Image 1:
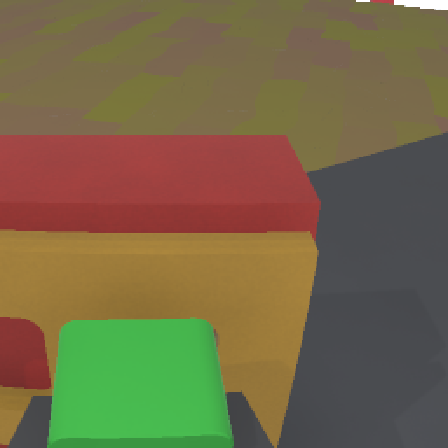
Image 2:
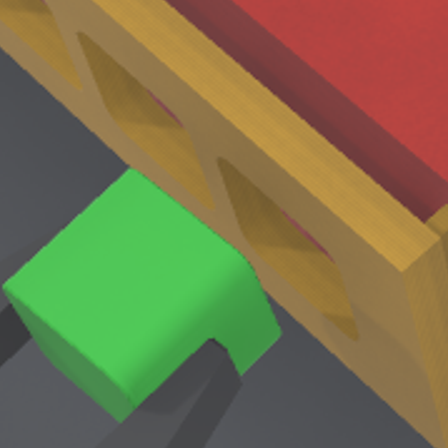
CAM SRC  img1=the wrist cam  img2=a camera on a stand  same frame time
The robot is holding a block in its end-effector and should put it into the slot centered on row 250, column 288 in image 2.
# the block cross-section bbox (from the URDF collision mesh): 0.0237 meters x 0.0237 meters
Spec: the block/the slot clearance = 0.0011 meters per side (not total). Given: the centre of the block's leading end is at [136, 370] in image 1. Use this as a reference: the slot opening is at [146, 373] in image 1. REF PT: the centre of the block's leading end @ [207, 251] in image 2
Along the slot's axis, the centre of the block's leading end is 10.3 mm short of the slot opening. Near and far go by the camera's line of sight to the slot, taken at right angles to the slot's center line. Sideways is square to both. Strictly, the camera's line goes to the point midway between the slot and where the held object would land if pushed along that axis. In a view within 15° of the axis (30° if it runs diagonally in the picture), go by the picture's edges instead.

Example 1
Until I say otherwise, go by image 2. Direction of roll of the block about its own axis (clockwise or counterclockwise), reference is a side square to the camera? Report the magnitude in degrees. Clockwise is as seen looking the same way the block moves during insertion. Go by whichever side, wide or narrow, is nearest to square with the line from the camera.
29.3° counterclockwise
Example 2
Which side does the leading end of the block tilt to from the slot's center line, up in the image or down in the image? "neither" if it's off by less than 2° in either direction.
Up
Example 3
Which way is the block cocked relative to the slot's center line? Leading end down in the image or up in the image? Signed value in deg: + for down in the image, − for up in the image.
-4.5
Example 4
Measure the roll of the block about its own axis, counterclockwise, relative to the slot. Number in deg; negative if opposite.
-0.7
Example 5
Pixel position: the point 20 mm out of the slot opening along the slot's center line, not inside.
[173, 347]
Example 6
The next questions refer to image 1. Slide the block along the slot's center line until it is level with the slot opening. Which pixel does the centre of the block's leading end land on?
[138, 329]
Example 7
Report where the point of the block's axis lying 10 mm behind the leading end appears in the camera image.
[137, 418]
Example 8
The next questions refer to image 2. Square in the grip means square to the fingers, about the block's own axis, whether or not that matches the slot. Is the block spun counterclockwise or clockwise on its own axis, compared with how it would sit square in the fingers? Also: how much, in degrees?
0.0°
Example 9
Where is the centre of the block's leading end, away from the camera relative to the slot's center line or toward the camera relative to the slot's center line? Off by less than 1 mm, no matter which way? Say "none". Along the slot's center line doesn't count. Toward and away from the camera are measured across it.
Toward
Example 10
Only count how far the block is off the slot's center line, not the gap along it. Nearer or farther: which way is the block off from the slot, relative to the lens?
Nearer
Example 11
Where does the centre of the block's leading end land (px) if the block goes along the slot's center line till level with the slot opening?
[267, 201]
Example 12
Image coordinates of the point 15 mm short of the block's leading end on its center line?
[122, 333]
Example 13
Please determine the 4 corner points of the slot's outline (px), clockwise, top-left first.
[211, 146], [336, 257], [363, 351], [245, 243]
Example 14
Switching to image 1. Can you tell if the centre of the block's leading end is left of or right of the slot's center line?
Left
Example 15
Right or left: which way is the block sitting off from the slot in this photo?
left
